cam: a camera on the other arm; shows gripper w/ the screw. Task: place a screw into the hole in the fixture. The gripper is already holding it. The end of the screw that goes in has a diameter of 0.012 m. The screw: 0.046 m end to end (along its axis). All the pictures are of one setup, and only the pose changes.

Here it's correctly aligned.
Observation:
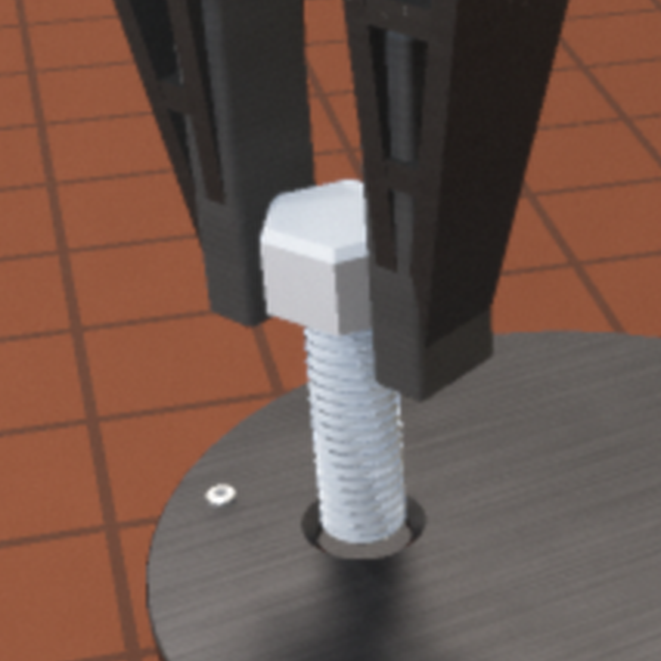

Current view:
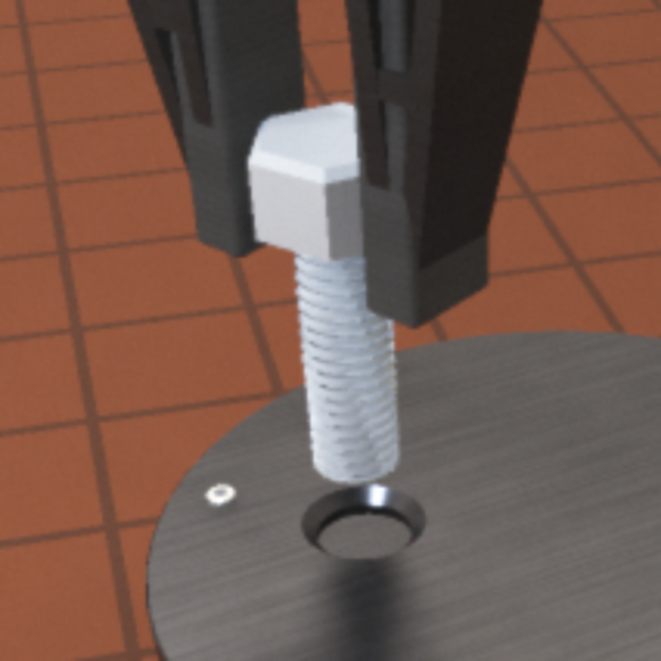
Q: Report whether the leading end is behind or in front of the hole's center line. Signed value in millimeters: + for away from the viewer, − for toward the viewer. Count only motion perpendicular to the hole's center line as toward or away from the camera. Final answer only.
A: 0.2

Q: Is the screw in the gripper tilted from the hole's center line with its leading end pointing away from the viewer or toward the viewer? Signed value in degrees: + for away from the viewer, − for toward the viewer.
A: 0

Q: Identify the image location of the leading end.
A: [356, 461]

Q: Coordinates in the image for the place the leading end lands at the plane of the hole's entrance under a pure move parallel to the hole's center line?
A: [361, 520]

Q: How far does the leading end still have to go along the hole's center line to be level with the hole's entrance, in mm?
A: 9.9 mm

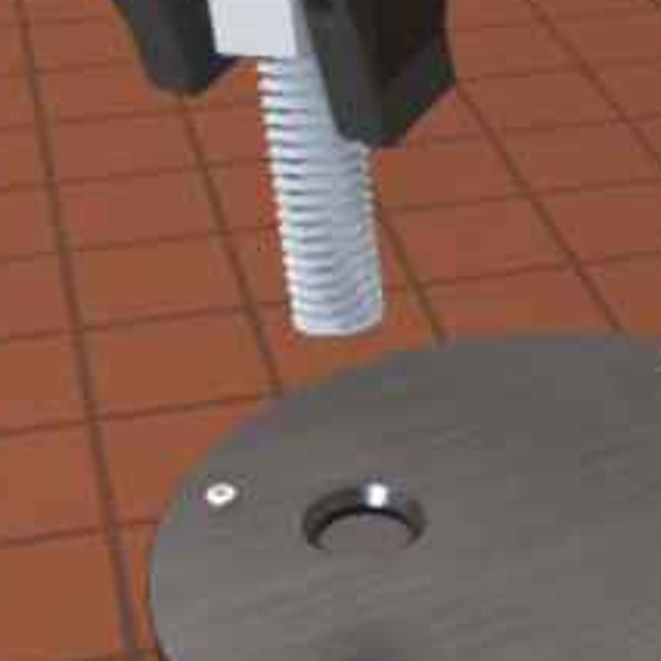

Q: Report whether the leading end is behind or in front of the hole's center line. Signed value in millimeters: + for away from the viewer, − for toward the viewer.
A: 1.3

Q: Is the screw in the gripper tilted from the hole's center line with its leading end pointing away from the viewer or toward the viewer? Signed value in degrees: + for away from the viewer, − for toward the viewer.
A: -8

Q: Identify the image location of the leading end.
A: [339, 320]

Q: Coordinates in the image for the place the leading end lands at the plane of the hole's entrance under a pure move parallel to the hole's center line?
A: [354, 516]

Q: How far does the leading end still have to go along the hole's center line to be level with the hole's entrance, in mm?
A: 30.6 mm
